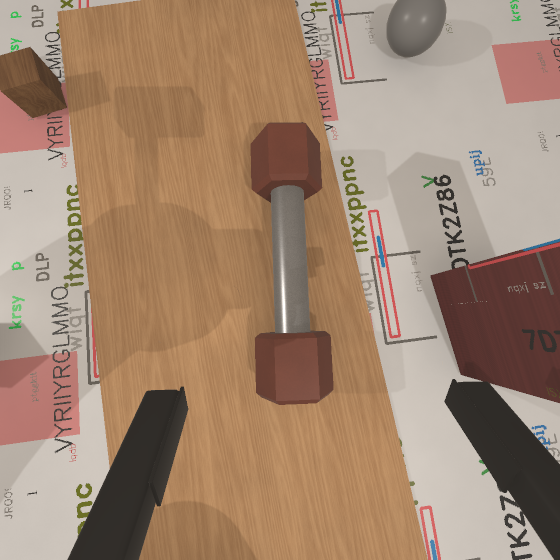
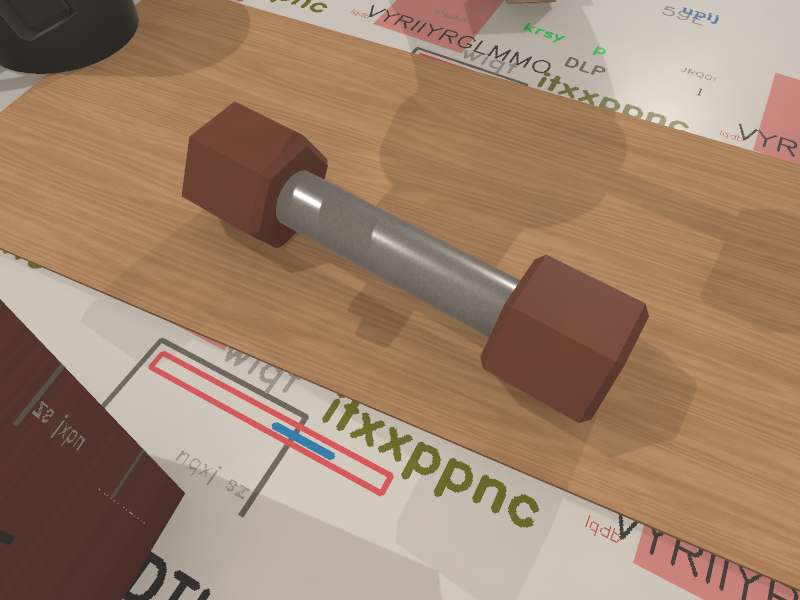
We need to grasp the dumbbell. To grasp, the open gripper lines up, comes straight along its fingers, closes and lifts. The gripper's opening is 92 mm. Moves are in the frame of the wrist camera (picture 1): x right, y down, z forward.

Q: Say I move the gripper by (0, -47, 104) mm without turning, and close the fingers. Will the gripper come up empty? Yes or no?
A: No

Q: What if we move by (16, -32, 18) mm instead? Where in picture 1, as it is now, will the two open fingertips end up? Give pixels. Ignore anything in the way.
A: (239, 301) and (461, 297)
